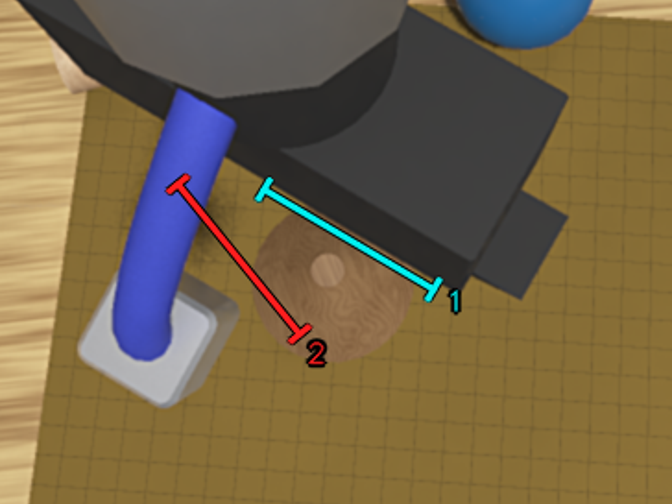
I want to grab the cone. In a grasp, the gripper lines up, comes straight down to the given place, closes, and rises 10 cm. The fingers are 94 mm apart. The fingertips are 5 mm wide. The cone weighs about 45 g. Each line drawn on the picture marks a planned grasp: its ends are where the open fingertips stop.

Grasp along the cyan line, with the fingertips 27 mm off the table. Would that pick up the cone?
No
